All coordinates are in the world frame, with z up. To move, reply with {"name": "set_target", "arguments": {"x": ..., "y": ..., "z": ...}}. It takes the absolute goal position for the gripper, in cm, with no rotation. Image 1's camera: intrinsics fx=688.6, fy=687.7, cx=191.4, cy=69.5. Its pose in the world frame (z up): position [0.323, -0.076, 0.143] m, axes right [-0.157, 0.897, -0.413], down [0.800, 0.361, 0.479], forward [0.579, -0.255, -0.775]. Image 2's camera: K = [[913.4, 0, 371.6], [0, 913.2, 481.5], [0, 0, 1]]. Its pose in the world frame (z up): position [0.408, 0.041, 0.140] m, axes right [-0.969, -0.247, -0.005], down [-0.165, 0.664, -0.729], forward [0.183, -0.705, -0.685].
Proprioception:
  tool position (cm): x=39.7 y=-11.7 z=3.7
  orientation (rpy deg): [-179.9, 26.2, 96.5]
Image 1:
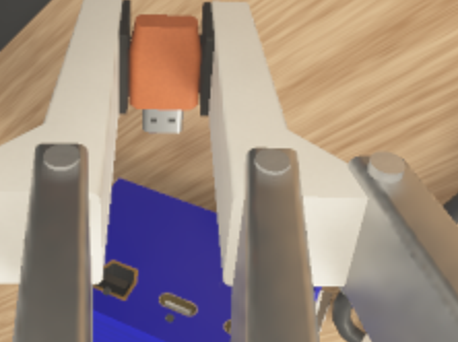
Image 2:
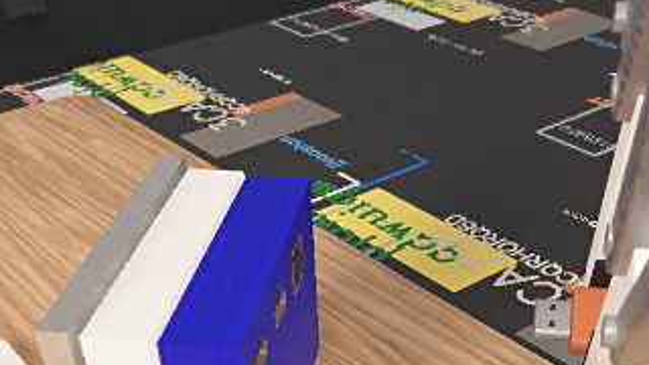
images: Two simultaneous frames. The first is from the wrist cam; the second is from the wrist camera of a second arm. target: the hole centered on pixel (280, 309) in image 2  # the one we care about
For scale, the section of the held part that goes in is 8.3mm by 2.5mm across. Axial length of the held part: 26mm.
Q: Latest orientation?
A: [-179.9, 26.2, 96.5]
